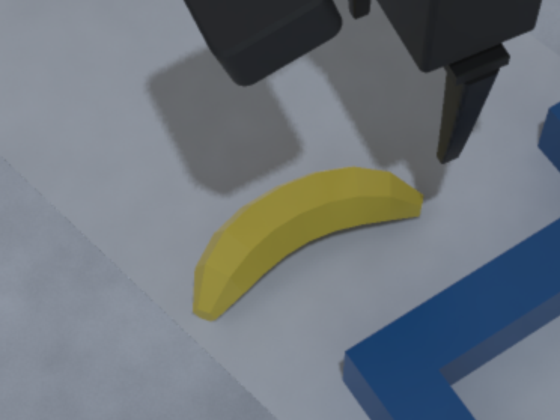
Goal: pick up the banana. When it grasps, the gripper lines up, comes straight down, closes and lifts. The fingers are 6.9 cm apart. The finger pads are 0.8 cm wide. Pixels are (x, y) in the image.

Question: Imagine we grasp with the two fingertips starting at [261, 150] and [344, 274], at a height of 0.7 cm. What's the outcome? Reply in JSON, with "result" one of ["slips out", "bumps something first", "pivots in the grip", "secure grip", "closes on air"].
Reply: {"result": "secure grip"}
